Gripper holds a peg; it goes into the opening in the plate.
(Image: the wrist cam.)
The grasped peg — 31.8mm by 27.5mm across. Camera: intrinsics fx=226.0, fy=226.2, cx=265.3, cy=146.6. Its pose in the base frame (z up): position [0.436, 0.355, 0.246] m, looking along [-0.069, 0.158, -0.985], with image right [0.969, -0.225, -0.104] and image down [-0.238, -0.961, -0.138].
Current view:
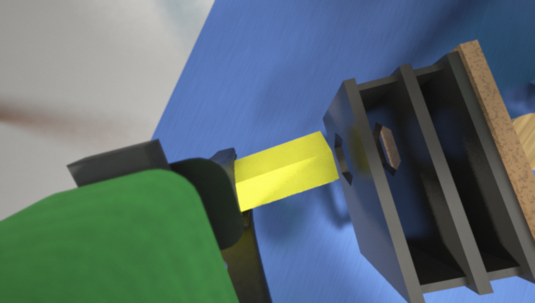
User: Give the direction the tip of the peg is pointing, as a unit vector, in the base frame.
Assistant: [1.00, 0.10, 0.00]

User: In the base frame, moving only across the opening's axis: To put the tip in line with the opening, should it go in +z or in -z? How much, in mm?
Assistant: Unclear from this view: probably between 6 mm -z and 4 mm +z. A closer look or another angle would help.

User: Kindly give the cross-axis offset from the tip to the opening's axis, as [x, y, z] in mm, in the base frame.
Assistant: [0.0, -3.2, -0.7]

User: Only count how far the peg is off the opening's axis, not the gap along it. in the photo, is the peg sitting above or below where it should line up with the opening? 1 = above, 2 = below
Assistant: 1

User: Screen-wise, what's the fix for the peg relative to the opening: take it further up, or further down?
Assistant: Take it further down on the screen.

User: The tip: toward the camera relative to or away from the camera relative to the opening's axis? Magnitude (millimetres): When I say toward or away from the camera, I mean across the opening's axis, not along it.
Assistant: Unclear from this view: probably between 8 mm toward and 2 mm away. I'd look again from closer, or from another side.

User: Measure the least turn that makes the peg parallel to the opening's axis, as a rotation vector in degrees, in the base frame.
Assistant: [0, 0, -6]

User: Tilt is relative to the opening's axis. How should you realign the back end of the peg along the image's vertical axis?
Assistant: Tilt it up

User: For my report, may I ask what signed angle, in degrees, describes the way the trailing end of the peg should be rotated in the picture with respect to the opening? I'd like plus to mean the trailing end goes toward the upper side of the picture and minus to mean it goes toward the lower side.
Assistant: +6°

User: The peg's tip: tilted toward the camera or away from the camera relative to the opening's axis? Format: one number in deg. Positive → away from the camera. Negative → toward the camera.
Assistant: 0

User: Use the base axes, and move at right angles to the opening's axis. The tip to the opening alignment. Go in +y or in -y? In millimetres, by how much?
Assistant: -y, 3 mm
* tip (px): [327, 156]
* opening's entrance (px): [342, 158]
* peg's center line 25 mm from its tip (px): [286, 170]
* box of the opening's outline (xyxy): [334, 132, 353, 184]
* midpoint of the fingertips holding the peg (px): [235, 180]
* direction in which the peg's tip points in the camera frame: [0.94, -0.33, -0.06]
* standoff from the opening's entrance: 8 mm
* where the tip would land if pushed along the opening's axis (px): [341, 153]
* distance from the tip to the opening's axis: 3 mm
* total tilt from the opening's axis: 6°
